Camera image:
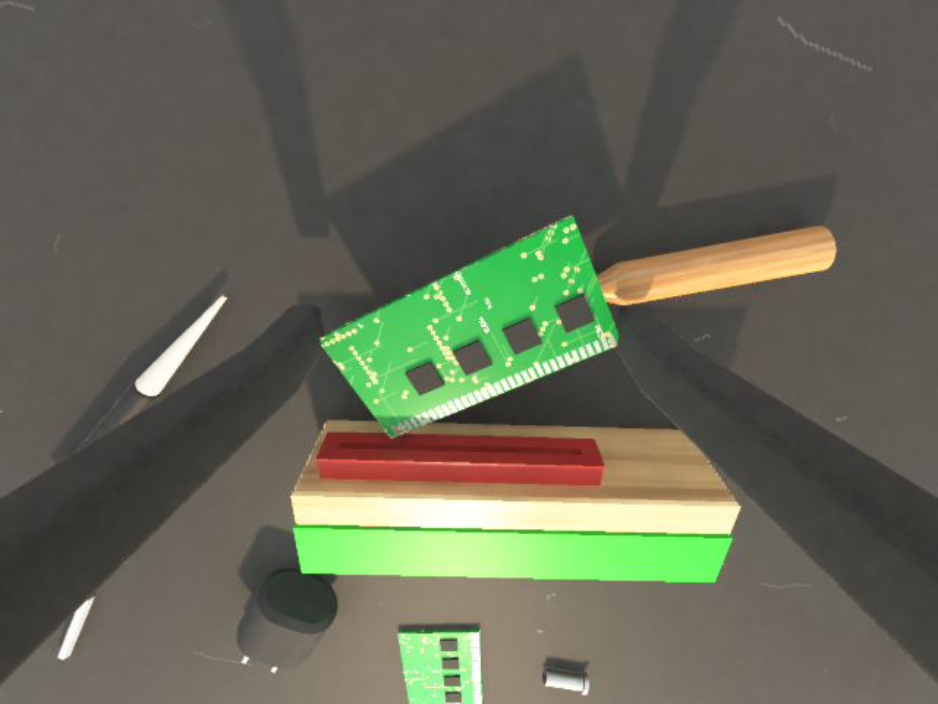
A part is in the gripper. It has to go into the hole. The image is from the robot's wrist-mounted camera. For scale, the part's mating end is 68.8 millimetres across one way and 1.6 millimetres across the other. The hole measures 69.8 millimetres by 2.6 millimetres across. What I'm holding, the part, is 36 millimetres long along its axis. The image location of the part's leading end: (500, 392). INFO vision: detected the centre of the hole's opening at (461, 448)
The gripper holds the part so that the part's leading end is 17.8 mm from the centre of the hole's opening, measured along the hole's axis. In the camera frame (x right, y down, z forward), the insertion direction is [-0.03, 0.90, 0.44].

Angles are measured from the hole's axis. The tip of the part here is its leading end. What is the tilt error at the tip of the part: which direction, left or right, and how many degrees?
Right, 28.2°

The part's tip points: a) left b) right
b

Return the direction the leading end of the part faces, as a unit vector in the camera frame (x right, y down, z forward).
[0.45, 0.78, 0.43]

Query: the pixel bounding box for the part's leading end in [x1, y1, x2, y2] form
[395, 343, 617, 437]

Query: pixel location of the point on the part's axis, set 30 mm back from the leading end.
(449, 302)

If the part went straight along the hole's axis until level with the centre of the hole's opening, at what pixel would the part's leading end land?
(496, 444)

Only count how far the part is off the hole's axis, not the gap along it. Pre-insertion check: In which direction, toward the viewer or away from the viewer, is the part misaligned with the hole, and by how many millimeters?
Away from the viewer, 2.6 mm

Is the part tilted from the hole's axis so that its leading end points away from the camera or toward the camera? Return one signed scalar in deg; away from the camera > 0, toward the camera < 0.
4.1

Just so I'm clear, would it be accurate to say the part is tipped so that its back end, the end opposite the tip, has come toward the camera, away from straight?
Yes
